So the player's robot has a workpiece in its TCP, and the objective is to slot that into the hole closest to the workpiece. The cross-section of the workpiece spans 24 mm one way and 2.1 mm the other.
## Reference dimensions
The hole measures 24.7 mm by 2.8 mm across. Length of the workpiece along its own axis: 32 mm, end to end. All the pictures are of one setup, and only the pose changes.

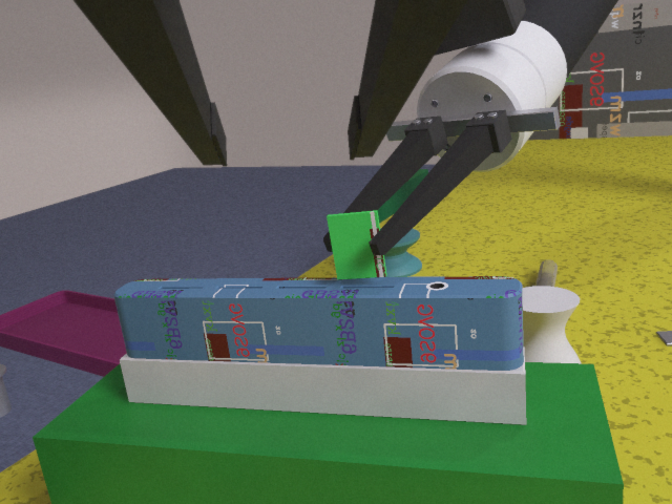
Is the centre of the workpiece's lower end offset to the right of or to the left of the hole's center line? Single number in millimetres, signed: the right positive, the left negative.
-2.0
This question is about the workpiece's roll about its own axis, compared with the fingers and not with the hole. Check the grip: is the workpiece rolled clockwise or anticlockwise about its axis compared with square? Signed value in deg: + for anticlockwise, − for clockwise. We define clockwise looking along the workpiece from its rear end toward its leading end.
+22
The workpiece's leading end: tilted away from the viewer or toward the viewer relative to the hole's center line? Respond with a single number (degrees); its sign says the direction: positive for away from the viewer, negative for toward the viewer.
-1
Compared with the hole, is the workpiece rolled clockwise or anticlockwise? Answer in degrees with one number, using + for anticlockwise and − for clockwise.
-1
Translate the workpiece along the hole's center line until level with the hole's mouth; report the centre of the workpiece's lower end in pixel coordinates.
(362, 286)

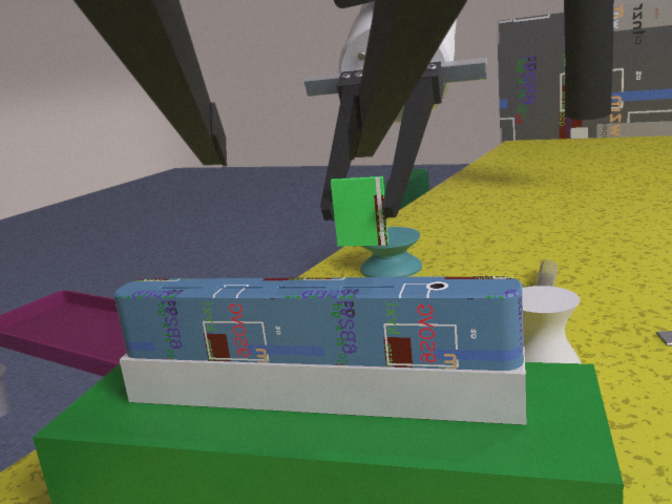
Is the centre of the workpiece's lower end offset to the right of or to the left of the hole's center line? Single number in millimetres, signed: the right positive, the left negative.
0.0
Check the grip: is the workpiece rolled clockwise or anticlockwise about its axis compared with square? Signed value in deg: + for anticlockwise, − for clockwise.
0
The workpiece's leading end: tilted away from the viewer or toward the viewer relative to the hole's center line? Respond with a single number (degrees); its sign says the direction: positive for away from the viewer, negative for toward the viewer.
0
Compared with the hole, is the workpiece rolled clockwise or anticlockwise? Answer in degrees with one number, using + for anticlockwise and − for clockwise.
0
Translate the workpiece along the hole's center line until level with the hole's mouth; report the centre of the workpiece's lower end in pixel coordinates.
(367, 286)

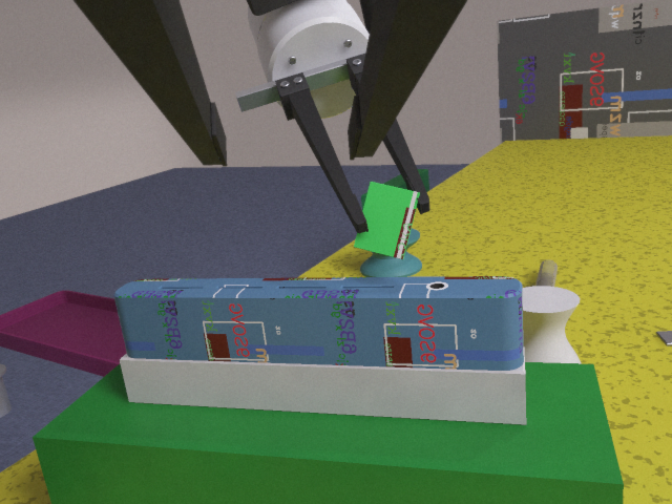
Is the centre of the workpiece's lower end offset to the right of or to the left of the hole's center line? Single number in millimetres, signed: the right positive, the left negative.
+6.7
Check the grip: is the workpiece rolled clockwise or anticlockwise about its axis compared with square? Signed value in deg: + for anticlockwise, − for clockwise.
-17
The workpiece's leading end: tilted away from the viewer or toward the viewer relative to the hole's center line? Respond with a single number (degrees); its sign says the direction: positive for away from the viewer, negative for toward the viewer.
-18
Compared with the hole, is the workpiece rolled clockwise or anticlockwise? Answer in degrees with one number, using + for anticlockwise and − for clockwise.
0
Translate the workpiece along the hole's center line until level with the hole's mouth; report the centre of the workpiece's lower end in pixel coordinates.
(381, 285)

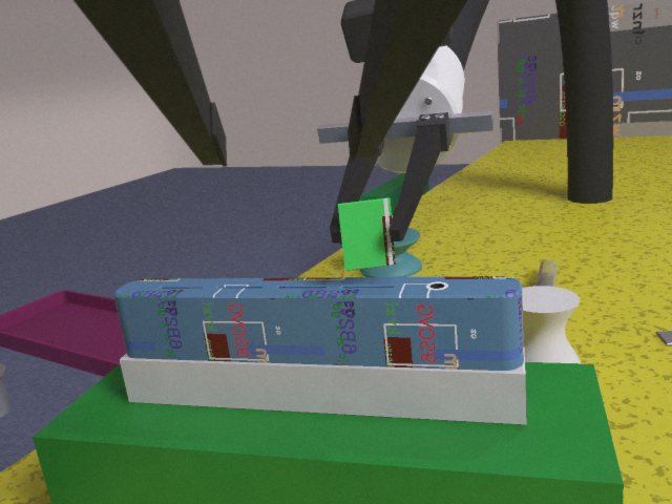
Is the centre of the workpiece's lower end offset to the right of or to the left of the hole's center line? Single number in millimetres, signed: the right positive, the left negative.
+2.4
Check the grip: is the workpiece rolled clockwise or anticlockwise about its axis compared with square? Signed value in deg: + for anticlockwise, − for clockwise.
+18
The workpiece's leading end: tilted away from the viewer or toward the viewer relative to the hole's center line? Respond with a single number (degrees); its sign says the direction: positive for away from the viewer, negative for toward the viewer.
0
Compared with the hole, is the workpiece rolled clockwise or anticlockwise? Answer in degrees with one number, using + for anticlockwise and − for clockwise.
+18
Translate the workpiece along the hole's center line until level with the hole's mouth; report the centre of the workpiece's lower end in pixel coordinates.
(372, 286)

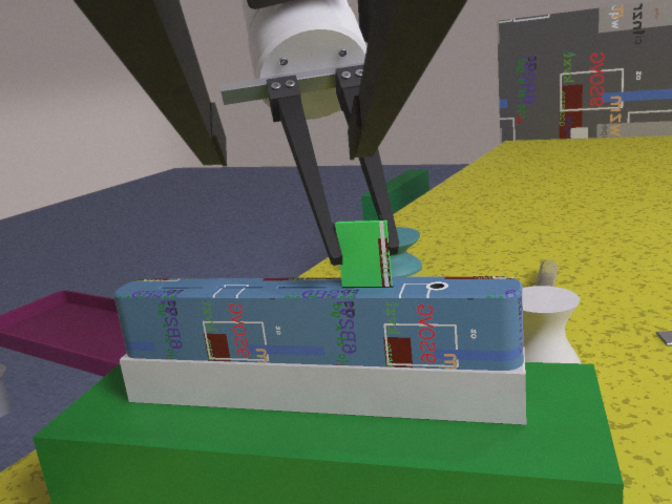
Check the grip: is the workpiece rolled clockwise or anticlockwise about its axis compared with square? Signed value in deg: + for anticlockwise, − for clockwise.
-24
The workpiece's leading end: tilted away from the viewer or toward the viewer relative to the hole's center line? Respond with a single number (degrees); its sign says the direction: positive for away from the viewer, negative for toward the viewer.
0
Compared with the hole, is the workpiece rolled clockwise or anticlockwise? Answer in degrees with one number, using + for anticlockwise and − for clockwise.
0
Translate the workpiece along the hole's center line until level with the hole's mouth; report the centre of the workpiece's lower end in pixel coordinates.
(367, 286)

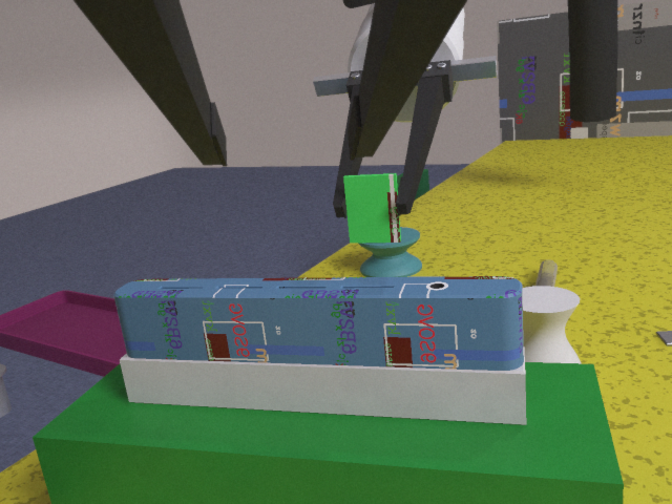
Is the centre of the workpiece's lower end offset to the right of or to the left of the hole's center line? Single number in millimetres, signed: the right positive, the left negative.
+5.9
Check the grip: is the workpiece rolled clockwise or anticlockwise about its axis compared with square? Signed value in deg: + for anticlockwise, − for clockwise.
0
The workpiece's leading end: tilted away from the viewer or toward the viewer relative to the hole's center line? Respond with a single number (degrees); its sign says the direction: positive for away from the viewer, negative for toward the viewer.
+1
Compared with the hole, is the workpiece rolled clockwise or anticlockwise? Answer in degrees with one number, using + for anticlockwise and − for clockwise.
0
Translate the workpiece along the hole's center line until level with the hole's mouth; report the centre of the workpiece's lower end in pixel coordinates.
(379, 285)

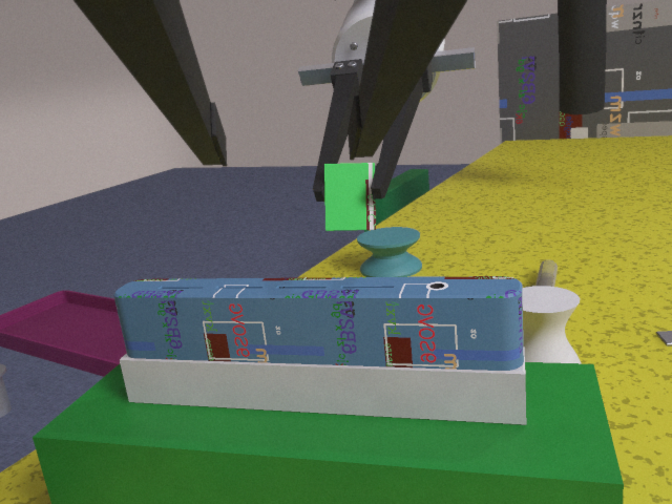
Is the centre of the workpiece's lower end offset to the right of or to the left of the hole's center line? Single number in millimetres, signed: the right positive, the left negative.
-5.0
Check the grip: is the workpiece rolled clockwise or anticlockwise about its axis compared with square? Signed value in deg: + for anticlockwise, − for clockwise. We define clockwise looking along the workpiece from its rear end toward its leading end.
+16
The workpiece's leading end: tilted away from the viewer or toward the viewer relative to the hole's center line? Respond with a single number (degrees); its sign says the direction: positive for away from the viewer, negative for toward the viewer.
-18
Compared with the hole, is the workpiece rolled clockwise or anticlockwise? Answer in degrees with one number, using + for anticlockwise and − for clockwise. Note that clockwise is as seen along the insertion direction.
+16
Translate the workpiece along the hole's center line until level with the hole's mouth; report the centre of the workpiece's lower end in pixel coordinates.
(356, 281)

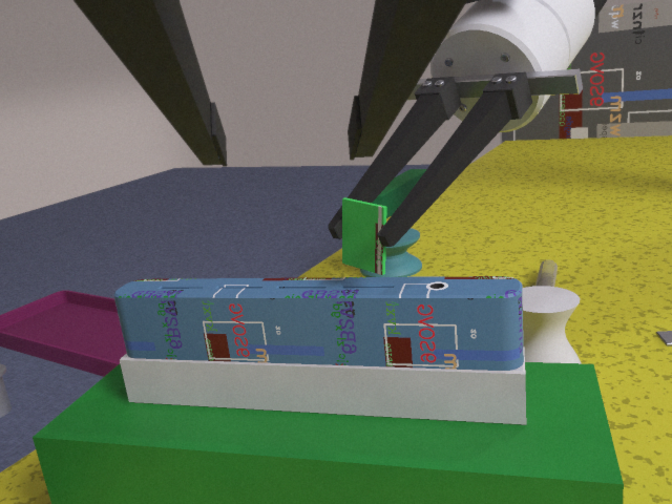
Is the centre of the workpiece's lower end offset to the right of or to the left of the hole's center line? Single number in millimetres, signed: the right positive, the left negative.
-0.9
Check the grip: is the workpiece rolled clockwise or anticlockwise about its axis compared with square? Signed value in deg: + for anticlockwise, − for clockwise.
0
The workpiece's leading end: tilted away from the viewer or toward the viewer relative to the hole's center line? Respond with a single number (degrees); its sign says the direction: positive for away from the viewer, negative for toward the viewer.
+2
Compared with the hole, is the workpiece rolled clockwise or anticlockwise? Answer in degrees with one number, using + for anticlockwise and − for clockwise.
-26
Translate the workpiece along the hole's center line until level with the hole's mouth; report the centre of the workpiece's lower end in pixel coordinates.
(365, 289)
